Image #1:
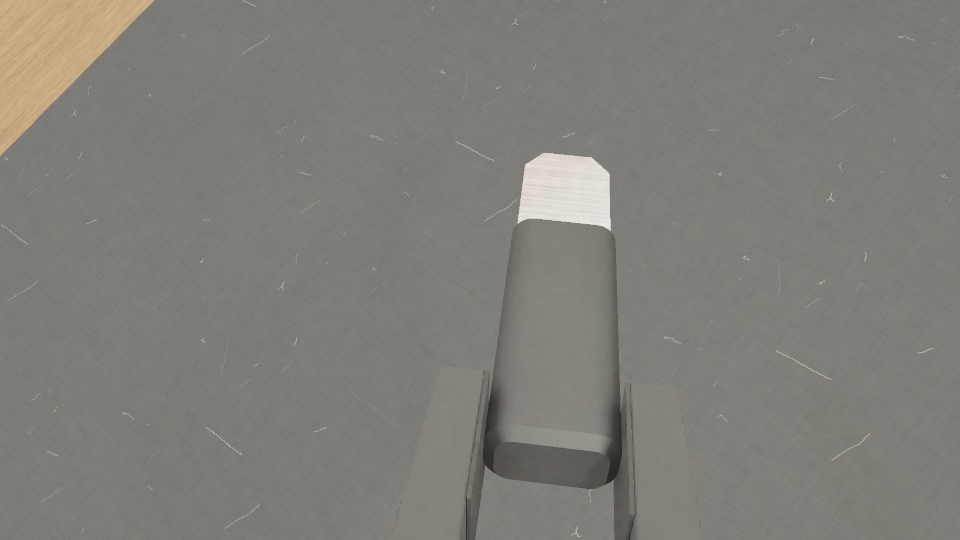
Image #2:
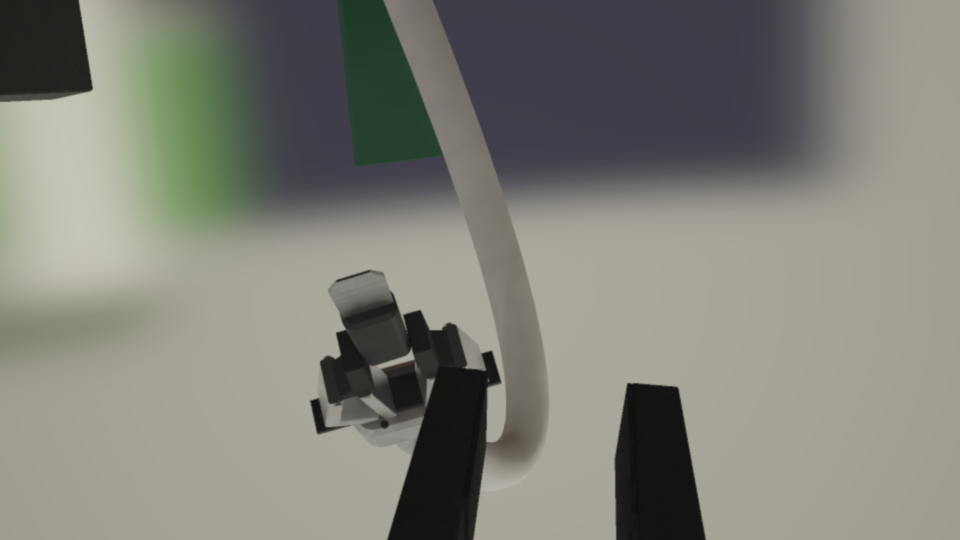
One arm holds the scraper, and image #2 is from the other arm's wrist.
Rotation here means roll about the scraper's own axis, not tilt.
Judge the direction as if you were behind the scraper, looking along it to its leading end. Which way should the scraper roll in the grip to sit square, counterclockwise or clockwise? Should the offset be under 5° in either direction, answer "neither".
neither

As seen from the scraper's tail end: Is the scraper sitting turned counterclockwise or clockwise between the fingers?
clockwise

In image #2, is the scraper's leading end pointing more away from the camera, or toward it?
toward

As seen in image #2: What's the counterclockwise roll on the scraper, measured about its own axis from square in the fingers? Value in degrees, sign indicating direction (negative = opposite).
2

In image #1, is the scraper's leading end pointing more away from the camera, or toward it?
away
